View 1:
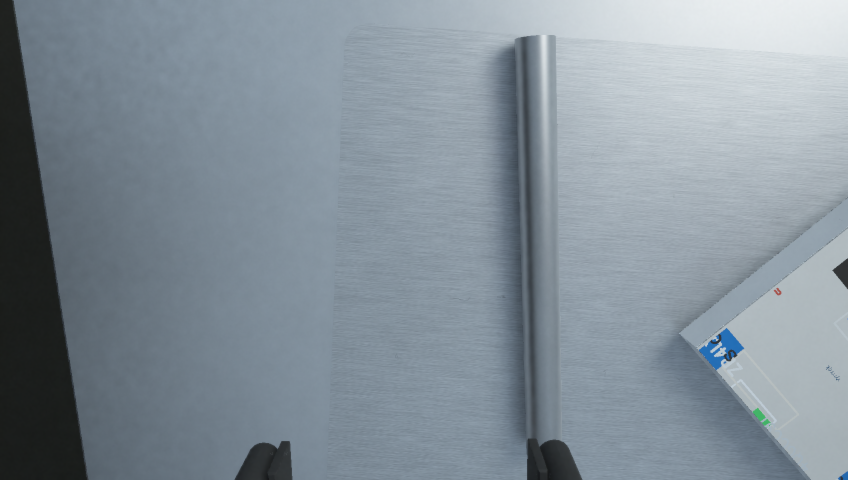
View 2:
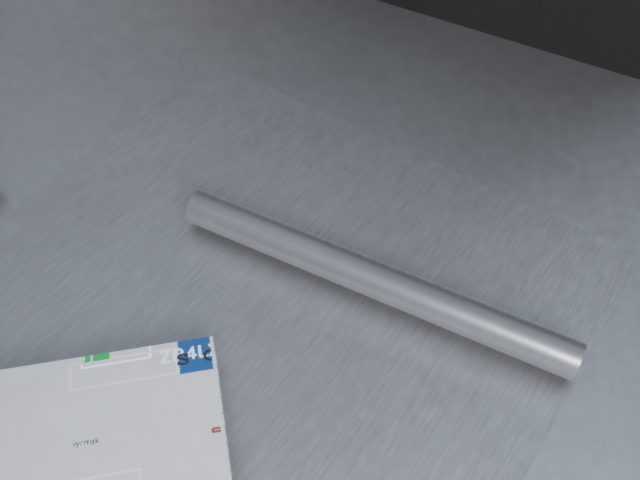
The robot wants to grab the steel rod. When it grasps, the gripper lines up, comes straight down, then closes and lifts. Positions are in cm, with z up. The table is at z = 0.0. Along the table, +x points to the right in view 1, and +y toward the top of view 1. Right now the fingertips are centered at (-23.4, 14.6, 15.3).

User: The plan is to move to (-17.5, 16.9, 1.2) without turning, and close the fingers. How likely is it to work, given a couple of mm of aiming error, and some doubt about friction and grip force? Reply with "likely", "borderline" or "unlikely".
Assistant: borderline
